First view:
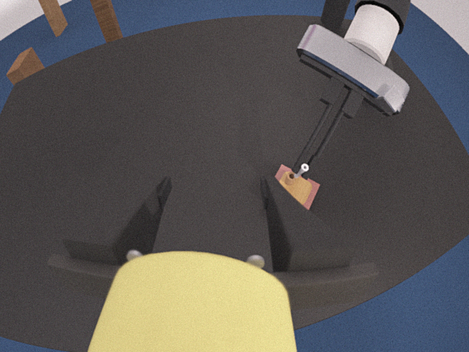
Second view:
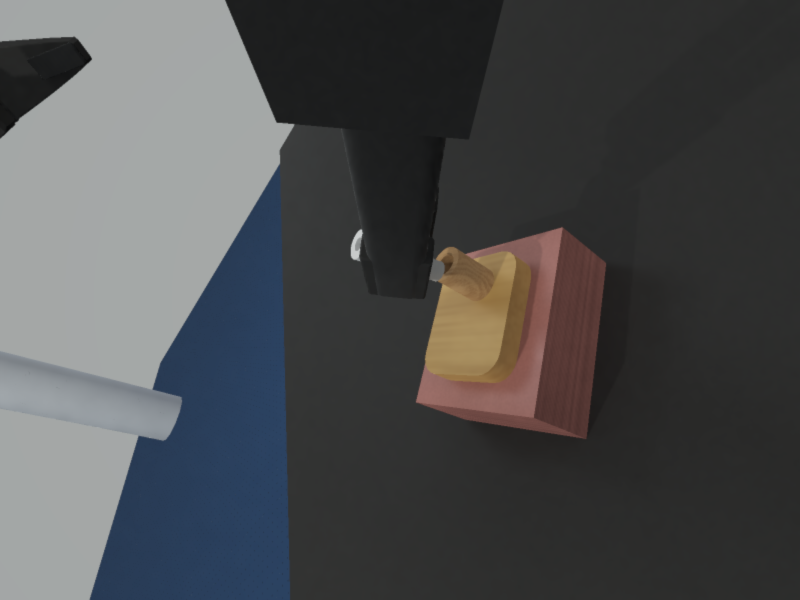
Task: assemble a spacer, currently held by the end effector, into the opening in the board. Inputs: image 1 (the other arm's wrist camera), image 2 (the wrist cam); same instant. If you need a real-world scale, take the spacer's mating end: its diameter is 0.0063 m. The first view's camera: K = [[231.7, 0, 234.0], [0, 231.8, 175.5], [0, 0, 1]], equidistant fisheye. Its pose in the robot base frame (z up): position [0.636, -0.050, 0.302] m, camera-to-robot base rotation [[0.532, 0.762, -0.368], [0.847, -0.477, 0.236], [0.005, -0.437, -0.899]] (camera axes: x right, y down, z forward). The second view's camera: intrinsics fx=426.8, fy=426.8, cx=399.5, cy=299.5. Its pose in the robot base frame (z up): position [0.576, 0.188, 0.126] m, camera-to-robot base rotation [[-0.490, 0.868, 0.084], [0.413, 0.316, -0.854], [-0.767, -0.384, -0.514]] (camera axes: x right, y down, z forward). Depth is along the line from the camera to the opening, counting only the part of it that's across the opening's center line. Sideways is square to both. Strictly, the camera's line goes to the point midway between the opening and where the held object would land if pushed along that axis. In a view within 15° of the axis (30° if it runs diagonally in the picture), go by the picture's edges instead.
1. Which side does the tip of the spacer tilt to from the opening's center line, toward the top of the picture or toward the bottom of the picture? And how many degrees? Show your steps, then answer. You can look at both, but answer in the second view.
Tip at (437, 271)
20 mm back along its center line: (382, 252)
If it were straight, that would be at (386, 241)
The difference has a component of 11.4 px toward the bottom of the picture
At about 3.59 px/mm, that's 11.4 / 3.59 = 3.2 mm
Its back end leans asin(3.2 / 20) = 9° that way, so its tip points toward the top of the picture
=> 9° up
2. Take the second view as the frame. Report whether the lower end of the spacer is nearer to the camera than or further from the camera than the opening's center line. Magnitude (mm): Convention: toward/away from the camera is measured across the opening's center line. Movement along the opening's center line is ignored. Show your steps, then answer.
The second view: tip at (437, 271), opening at (444, 263)
The first view: tip at (296, 175), opening at (291, 176)
Let g be the gap along the axis, d the offset away from the second view's camera, and s the offset downward in the second view
s ≈ 3.1 mm
In the second view it looks 0.6 mm out along the axis: 0.83 g + 0.56 d - 0.01 s = 0.6
In the first view it looks 3.1 mm out along the axis: 0.49 g - 0.76 d - 0.43 s = 3.1
Solving: g = 3.3 mm, d = -3.7 mm
=> 3.7 mm nearer
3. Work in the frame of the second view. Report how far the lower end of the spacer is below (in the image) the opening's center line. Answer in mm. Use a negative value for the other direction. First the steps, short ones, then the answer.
Tip at (437, 271), opening at (444, 263)
Gap along the axis ≈ 3.3 mm
Pushed straight in, it lands at (445, 275)
Its miss has a component of 10.1 px toward the bottom of the picture
Scale that way ≈ 3.24 px/mm
Offset = 10.1 / 3.24 = 3.1 mm
=> 3.1
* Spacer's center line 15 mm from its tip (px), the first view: (300, 171)
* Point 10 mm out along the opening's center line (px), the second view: (421, 249)
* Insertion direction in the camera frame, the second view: [0.77, 0.38, 0.51]
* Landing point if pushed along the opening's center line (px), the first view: (295, 176)
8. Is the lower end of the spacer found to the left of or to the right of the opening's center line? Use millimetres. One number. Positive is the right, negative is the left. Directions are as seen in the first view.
4.5
